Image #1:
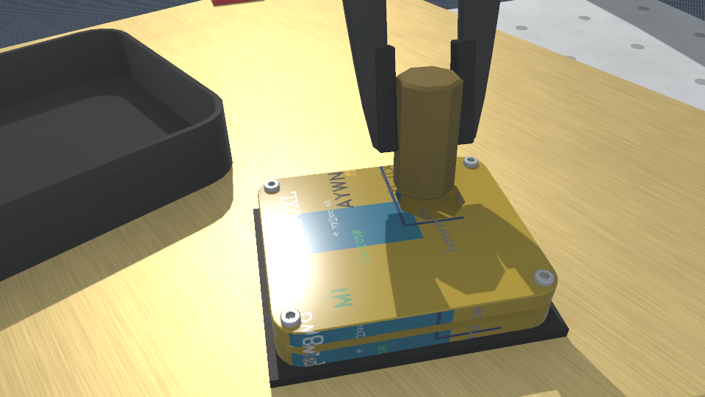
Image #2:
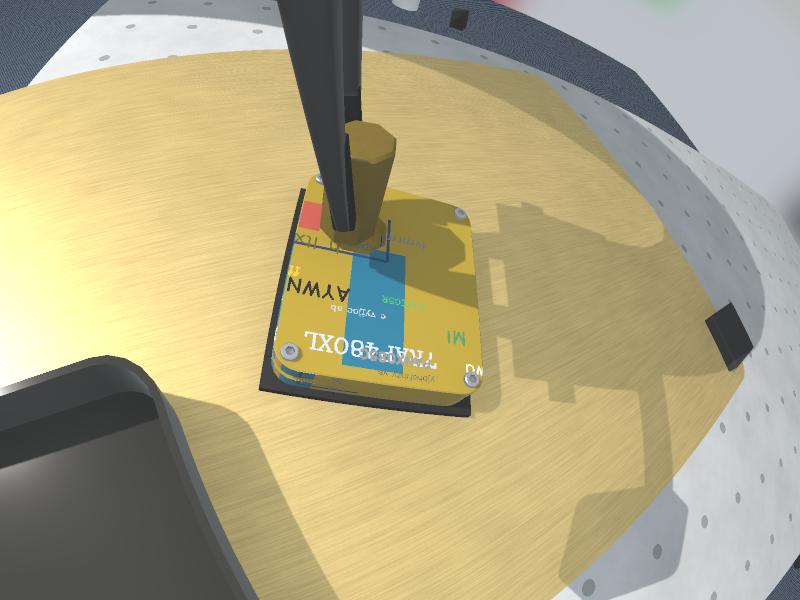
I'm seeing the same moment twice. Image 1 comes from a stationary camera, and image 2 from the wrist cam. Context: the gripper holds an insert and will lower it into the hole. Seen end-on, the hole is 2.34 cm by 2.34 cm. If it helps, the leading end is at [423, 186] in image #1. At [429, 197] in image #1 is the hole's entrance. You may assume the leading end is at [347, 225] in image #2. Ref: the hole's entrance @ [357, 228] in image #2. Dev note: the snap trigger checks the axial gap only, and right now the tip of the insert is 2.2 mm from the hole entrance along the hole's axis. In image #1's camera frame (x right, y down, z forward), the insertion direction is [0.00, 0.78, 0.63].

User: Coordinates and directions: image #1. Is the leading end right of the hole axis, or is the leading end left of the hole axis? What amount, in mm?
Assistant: Left, 2.8 mm
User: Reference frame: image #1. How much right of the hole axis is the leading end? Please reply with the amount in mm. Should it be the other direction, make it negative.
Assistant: -2.8
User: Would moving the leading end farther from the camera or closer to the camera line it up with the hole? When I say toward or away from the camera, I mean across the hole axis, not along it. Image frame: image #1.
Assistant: Closer
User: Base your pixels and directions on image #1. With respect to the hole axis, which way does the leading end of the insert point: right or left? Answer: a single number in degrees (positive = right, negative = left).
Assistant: +2
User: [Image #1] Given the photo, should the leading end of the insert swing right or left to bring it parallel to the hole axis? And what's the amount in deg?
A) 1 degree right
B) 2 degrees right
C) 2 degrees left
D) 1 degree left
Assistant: C
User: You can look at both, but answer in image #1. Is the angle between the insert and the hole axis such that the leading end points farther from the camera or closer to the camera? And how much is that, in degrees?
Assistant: Closer, 6 degrees
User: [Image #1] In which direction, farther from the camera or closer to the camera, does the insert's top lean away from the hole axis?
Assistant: Farther
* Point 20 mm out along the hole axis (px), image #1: [434, 151]
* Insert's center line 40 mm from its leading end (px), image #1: [429, 81]
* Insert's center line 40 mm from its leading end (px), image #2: [363, 142]
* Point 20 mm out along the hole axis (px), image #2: [371, 193]
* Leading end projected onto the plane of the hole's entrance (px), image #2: [346, 228]
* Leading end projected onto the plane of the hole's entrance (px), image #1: [422, 191]
